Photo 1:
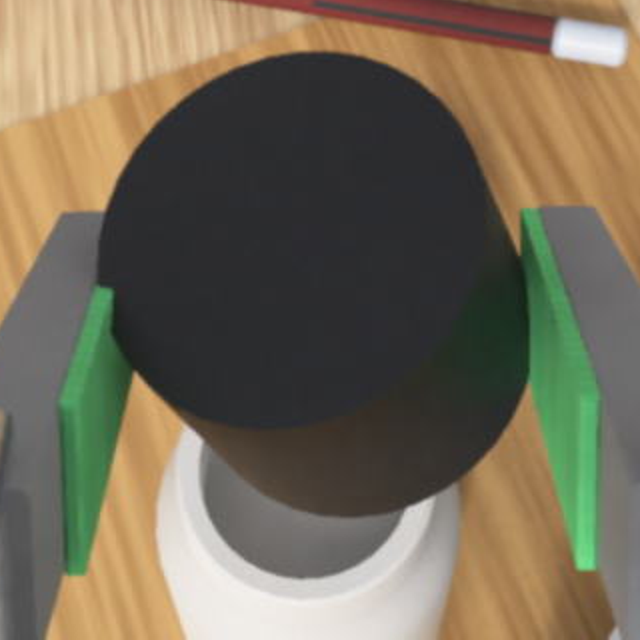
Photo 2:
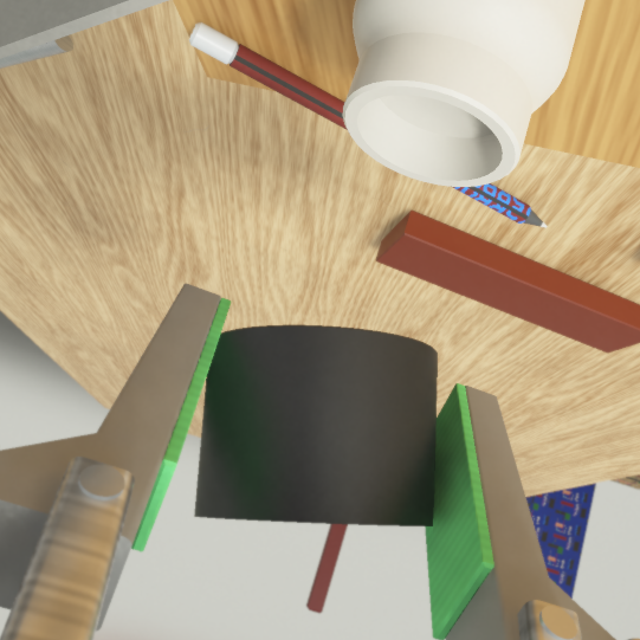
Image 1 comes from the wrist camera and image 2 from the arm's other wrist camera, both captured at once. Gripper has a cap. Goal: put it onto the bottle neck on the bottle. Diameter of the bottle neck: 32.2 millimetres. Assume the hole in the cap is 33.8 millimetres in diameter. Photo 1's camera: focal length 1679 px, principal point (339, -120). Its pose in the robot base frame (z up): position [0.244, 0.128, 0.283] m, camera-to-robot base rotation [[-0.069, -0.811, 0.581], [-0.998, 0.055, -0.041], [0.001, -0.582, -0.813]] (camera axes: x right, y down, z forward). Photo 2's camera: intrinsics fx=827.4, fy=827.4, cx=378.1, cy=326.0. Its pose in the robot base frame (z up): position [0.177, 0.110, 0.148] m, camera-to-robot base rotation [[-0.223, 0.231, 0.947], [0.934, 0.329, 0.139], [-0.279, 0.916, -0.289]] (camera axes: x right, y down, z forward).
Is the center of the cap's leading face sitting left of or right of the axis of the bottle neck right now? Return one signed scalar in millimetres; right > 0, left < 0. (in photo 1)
6.2
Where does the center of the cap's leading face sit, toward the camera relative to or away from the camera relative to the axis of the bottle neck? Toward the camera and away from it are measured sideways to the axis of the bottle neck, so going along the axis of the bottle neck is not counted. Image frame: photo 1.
Away
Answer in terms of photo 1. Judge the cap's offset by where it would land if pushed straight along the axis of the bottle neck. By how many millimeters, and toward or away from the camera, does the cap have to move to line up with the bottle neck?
0.8 mm toward the camera.
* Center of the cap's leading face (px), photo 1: (360, 335)
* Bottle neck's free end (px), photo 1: (306, 466)
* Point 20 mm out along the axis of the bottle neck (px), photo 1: (303, 413)
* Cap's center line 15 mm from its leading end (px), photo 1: (321, 278)
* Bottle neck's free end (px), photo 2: (428, 140)
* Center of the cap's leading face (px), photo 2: (324, 349)
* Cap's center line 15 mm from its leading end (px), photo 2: (319, 443)
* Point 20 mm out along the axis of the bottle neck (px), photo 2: (398, 241)
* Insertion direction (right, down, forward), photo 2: [0.28, -0.92, 0.29]
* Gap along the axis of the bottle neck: 41.8 mm
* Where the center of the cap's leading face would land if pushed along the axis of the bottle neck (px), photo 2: (395, 129)
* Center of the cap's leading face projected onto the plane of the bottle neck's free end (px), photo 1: (356, 458)
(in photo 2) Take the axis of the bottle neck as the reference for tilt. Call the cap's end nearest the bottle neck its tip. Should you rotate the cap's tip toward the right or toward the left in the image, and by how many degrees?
Toward the right, 14°
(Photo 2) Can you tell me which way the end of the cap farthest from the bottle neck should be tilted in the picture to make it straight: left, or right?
Left
